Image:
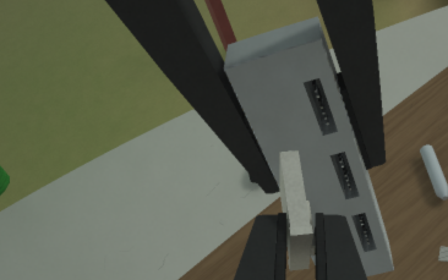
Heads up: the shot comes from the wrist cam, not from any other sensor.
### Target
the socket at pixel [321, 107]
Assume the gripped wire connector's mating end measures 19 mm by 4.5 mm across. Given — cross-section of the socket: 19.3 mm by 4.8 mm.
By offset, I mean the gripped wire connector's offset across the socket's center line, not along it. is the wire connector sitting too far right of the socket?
no

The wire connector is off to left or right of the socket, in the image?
Left

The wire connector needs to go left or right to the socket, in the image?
Right

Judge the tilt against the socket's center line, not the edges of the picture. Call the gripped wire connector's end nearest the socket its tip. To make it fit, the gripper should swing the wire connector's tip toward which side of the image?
Right

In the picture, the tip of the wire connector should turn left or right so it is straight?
right

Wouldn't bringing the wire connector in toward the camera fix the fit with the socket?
Yes

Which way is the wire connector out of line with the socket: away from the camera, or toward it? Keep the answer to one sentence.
It is out of line away from the camera.

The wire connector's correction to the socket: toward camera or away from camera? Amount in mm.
Toward camera, 3.5 mm.

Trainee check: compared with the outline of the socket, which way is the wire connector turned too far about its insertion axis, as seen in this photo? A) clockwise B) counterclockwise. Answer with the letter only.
A

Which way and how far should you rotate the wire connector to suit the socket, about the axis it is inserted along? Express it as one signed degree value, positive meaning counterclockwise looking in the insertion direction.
+18°

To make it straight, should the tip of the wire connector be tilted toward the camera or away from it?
The tip should be tilted 19° away from the camera.

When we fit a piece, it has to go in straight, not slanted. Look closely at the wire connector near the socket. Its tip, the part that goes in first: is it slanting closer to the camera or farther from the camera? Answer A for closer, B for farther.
A
